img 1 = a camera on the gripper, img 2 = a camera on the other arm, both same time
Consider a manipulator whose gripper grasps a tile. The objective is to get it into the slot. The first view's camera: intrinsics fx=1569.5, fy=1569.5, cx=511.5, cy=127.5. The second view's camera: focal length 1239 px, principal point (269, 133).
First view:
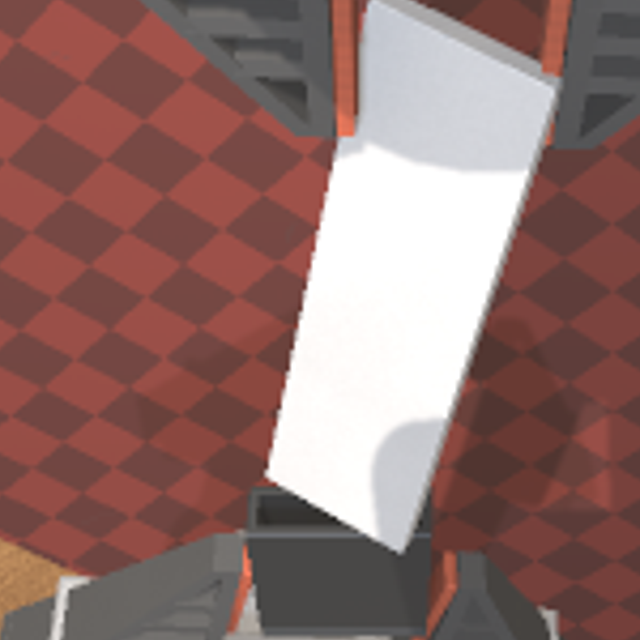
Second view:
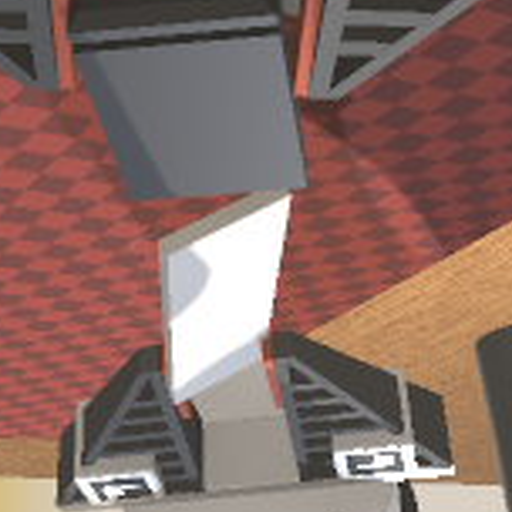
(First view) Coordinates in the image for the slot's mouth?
(339, 510)
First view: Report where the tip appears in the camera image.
(338, 508)
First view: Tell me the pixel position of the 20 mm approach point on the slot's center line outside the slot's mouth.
(336, 440)
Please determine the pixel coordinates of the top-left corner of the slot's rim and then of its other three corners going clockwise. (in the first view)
(257, 494), (422, 494), (422, 526), (255, 527)
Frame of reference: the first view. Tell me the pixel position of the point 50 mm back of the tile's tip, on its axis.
(410, 246)
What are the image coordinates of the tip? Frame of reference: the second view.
(225, 216)
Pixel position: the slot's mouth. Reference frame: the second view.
(219, 174)
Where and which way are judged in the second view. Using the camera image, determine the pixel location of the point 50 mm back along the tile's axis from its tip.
(218, 328)
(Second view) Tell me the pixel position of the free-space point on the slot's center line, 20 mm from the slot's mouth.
(239, 247)
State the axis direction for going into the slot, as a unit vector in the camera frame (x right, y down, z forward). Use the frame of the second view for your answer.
[-0.12, -0.58, -0.80]
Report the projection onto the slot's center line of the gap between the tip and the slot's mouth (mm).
7 mm
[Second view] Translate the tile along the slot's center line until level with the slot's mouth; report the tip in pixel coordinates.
(218, 191)
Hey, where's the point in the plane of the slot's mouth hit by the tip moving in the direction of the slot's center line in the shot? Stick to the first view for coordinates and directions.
(339, 530)
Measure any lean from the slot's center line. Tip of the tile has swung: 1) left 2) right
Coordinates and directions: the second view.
2
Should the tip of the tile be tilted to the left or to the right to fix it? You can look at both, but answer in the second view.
The tip should be tilted to the left.
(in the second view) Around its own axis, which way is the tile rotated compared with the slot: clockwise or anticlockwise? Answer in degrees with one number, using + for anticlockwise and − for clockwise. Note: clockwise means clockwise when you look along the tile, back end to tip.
-29
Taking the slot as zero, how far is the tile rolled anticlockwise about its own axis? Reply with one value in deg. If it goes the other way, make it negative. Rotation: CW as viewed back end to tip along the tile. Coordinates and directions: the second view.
-29
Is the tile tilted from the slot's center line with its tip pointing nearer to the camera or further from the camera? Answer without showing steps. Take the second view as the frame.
Nearer
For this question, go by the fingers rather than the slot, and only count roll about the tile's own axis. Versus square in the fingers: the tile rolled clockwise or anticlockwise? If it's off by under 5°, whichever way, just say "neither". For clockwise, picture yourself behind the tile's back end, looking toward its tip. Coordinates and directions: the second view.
Clockwise
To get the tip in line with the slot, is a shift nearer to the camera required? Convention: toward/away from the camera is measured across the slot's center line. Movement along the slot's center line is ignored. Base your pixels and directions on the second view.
No
